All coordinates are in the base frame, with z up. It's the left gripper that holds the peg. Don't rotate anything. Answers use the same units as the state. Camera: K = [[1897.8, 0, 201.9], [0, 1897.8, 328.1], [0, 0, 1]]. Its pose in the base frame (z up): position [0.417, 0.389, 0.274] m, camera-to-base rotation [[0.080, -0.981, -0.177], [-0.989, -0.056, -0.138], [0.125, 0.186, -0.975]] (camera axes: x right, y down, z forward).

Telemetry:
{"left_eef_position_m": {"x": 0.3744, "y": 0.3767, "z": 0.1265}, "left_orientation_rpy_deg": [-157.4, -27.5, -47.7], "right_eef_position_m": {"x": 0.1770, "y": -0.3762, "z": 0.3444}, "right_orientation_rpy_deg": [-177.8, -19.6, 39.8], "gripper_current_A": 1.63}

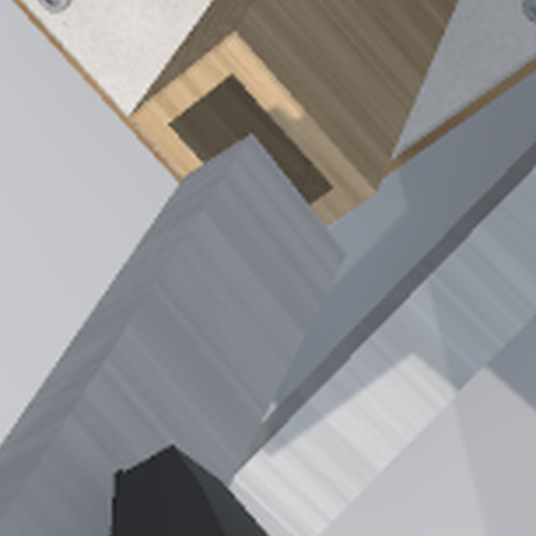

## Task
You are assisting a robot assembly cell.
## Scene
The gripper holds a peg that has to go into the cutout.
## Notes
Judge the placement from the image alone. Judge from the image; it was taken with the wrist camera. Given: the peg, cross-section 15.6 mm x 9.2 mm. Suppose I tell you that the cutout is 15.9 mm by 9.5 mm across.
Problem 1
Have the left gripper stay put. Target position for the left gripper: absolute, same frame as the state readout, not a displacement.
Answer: {"x": 0.3744, "y": 0.3767, "z": 0.1265}

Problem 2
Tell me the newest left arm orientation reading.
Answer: [-157.4, -27.5, -47.7]

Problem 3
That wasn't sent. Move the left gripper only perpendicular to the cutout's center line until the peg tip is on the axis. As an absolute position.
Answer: {"x": 0.3771, "y": 0.3801, "z": 0.1263}
